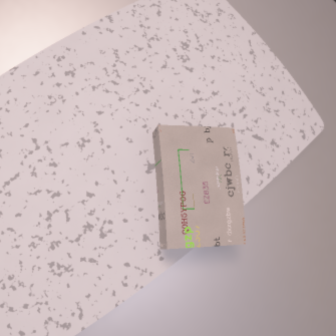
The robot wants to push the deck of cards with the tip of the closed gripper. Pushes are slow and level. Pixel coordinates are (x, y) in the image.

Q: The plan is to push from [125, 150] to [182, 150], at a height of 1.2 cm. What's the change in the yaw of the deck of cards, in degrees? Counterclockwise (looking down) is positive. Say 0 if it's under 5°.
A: -15

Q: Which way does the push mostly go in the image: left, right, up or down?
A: right
